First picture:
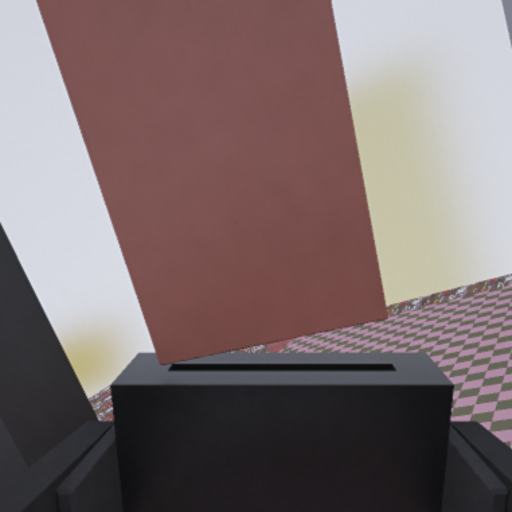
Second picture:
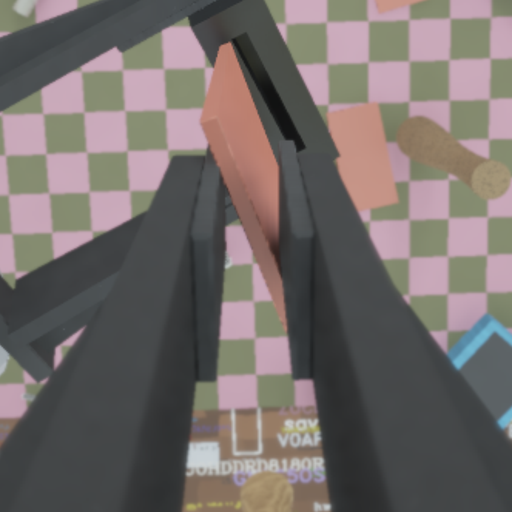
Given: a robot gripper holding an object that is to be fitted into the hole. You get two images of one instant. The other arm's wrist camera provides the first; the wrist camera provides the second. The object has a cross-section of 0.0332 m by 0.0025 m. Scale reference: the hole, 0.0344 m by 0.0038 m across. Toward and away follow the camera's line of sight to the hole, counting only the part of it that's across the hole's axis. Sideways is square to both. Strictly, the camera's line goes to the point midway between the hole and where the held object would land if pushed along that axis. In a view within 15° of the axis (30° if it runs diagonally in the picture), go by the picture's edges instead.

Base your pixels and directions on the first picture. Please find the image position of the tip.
(271, 340)

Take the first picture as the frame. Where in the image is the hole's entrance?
(282, 367)

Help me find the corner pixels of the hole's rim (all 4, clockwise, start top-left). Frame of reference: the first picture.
(172, 363), (392, 363), (396, 370), (167, 370)

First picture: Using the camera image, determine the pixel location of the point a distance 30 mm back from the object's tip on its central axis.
(211, 111)

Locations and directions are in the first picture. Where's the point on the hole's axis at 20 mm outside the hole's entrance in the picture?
(282, 231)

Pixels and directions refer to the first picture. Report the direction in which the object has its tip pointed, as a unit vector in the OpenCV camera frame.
[0.24, 0.90, 0.37]

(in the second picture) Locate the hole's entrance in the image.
(270, 96)

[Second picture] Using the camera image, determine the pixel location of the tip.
(251, 111)

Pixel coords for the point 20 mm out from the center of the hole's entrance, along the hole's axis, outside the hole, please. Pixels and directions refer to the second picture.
(287, 134)

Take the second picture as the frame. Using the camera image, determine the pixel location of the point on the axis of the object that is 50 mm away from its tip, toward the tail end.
(252, 185)

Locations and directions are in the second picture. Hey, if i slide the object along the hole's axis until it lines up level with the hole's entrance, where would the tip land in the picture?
(247, 101)

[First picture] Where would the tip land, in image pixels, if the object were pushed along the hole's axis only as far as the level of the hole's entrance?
(271, 377)

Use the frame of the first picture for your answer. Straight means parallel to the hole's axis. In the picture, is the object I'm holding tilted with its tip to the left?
No

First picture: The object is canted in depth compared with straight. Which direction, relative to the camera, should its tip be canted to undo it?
Toward the camera

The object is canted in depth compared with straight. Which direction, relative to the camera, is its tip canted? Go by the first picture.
Away from the camera

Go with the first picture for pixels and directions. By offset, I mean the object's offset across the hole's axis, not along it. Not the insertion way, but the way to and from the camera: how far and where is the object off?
5.4 mm too close to the camera

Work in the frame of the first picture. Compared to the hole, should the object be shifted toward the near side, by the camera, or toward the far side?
Toward the far side, 5.4 mm.

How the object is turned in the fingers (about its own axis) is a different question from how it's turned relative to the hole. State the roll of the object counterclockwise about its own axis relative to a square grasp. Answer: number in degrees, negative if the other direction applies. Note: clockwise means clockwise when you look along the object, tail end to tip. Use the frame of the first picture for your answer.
20

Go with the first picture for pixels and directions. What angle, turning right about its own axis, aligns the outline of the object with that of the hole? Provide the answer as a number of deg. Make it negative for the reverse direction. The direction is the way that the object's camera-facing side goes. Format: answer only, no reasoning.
6

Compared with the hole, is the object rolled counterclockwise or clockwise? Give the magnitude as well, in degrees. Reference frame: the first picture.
Clockwise, 6°

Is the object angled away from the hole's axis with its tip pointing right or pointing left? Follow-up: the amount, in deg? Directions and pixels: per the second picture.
Right, 4°

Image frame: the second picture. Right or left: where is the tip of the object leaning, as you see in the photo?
right
